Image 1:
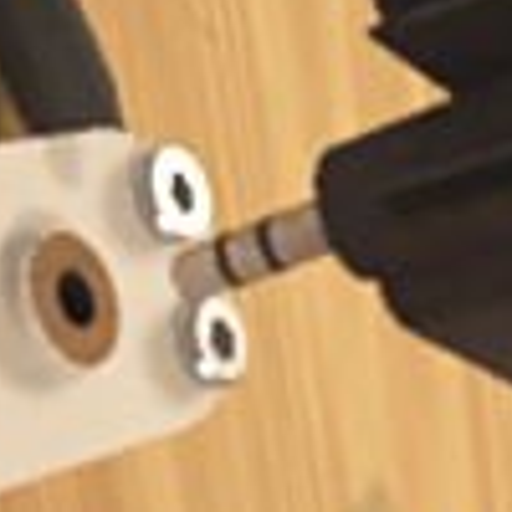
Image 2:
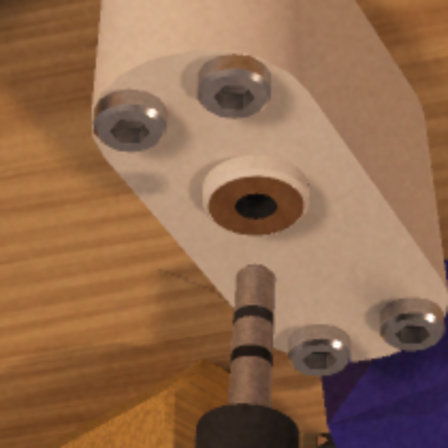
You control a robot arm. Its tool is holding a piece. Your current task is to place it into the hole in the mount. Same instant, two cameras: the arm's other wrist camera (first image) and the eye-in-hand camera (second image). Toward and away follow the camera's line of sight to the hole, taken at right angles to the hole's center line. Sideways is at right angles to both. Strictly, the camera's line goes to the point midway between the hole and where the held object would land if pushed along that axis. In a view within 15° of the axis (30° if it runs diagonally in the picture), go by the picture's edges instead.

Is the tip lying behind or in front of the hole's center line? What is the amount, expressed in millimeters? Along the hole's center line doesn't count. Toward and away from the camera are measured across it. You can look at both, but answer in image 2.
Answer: In front, 1.8 mm
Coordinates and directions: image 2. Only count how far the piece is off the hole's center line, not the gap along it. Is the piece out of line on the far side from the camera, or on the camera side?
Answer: On the camera side, 1.8 mm.
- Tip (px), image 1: (181, 279)
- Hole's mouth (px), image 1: (75, 299)
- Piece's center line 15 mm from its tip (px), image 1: (365, 209)
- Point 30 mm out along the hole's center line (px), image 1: (446, 188)
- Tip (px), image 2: (256, 272)
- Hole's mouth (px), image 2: (256, 206)
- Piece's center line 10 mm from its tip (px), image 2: (250, 383)
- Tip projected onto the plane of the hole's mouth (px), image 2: (254, 194)
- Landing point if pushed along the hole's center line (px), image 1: (93, 305)
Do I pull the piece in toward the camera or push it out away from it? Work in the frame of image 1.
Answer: Pull it in toward the camera, 1.6 mm.
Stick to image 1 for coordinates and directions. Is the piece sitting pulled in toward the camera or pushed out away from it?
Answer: Pushed out away from the camera, 1.6 mm.
